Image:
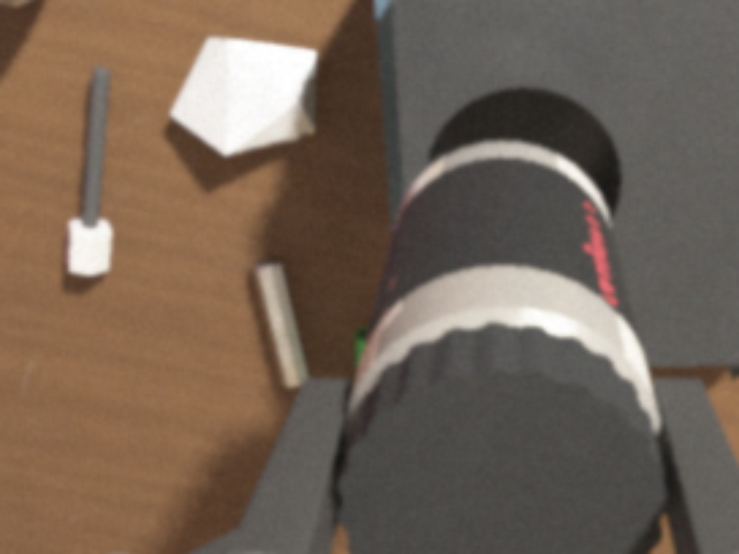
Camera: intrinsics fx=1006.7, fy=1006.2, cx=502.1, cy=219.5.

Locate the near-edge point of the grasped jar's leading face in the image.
[499, 148]
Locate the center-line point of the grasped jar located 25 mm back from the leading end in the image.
[502, 296]
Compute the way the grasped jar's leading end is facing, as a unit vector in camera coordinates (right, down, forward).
[0.00, -0.39, 0.92]
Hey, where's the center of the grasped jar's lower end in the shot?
[502, 241]
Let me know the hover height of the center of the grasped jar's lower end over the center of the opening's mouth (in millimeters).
33.8
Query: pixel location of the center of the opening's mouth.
[523, 183]
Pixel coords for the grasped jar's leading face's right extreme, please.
[601, 239]
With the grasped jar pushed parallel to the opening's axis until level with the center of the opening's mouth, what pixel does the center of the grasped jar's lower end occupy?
[502, 184]
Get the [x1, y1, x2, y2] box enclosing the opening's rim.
[424, 88, 621, 271]
